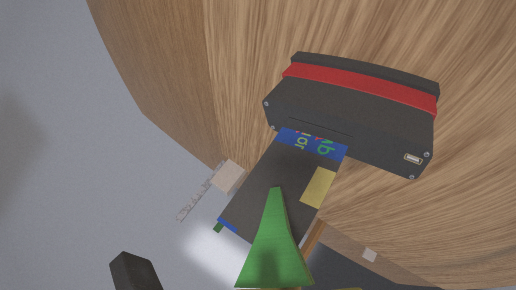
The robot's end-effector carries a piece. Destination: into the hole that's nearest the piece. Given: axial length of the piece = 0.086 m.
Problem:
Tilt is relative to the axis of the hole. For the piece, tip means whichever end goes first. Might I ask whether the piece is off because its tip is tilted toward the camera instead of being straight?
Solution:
Yes
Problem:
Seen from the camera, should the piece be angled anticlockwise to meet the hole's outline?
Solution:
No
